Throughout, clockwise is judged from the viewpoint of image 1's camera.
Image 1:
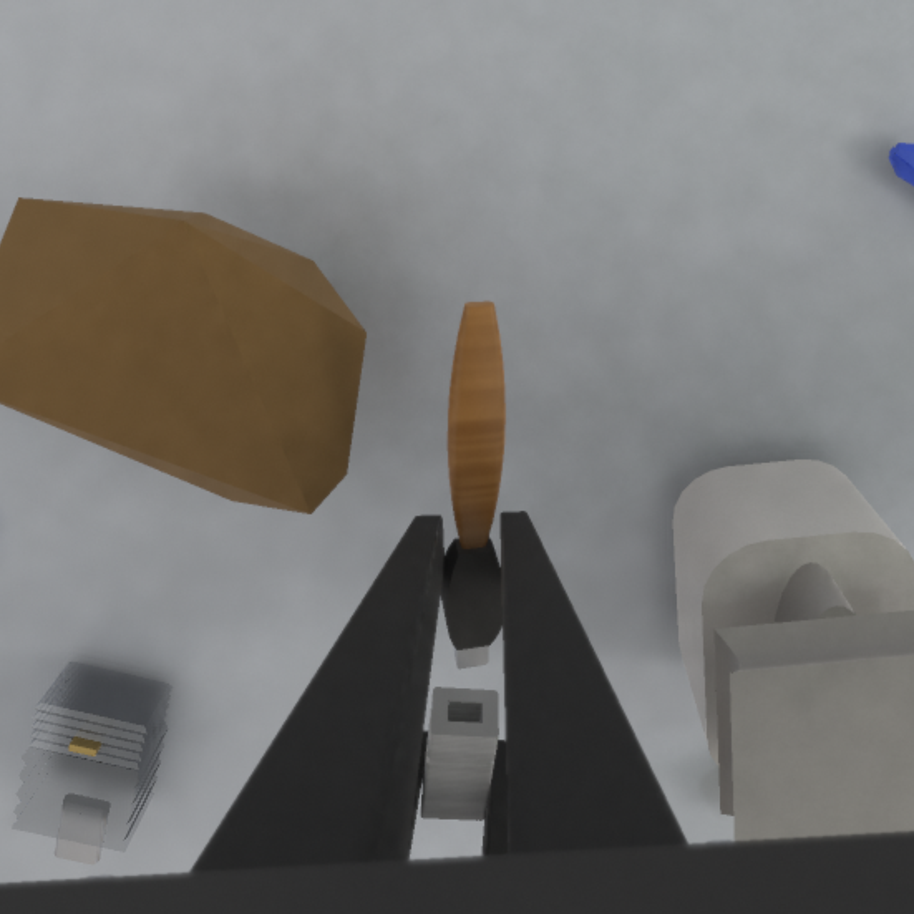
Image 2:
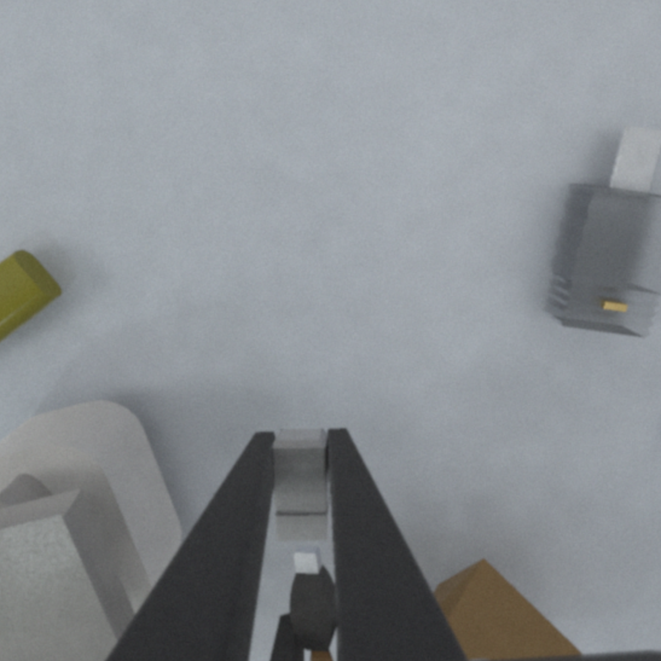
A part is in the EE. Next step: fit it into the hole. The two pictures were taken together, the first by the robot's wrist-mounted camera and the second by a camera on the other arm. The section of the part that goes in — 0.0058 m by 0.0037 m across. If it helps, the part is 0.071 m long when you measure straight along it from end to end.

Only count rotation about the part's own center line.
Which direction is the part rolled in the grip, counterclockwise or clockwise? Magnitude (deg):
Counterclockwise, 11°
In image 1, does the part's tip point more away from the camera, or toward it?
Away
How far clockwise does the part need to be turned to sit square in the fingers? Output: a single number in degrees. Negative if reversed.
11
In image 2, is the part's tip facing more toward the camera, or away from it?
Toward
